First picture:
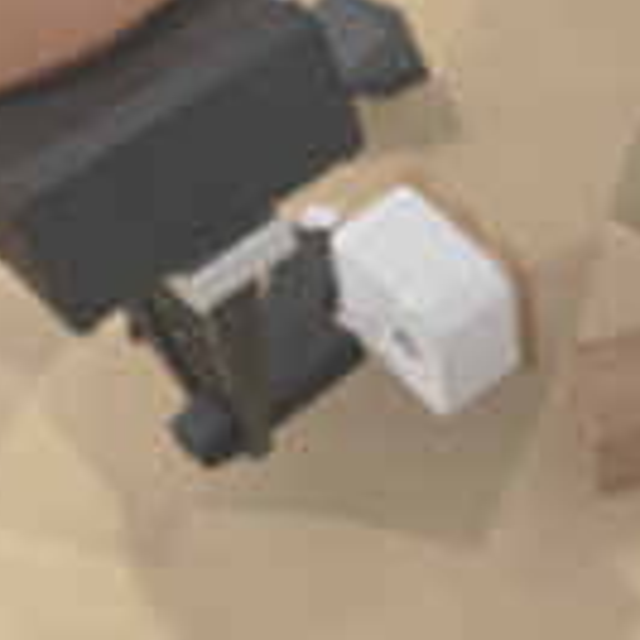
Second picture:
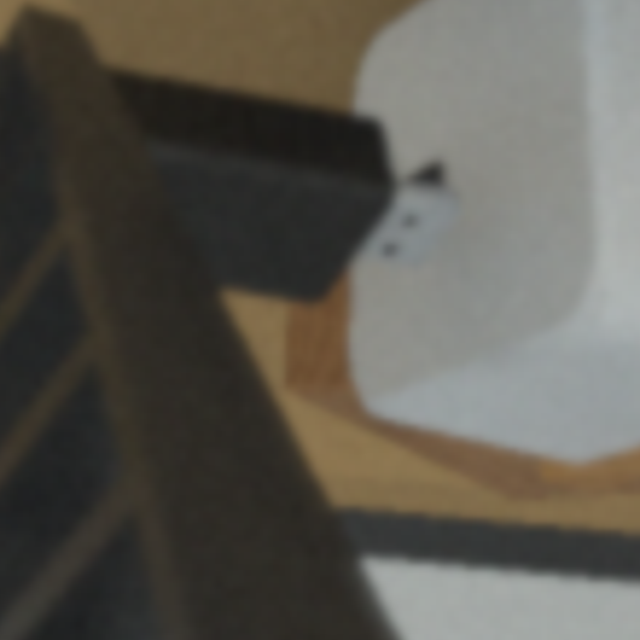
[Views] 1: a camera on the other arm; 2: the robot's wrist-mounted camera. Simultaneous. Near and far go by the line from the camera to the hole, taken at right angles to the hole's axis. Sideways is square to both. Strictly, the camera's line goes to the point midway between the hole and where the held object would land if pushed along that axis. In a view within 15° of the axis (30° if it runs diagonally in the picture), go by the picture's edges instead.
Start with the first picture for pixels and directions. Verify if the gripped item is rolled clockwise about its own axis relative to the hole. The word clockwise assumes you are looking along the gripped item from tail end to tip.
no
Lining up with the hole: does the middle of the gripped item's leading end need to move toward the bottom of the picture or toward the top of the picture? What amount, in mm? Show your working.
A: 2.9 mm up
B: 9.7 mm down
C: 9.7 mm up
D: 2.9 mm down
Tip at x=370, y=313, hole at x=407, y=345
Gap along the axis ≈ 2.7 mm
Pushed straight in, it lands at x=381, y=305
Its miss has a component of 48.3 px toward the top of the picture
Scale that way ≈ 4.99 px/mm
Offset = 48.3 / 4.99 = 9.7 mm
Answer: B
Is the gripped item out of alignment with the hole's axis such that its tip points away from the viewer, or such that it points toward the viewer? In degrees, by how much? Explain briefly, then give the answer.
If it were straight, the gripped item would be seen about 74° from end-on
It's seen about 70° from end-on
Its tail end leans 74 - 70 = 4° toward the viewer, so its tip points away from the viewer
Answer: away, 4°
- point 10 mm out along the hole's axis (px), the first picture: x=368, y=374
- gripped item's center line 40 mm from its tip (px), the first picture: x=207, y=433
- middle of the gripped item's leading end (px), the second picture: x=437, y=228
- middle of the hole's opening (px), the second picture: x=416, y=191
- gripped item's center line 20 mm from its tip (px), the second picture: x=187, y=184
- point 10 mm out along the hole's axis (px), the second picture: x=304, y=162
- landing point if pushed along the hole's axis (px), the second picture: x=469, y=236
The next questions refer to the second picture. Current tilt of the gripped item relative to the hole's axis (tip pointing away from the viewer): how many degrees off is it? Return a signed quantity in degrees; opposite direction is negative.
-1
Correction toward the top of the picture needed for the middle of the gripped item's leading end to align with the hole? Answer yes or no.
yes
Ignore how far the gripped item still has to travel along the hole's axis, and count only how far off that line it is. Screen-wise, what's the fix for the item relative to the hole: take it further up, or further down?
Take it further up on the screen.
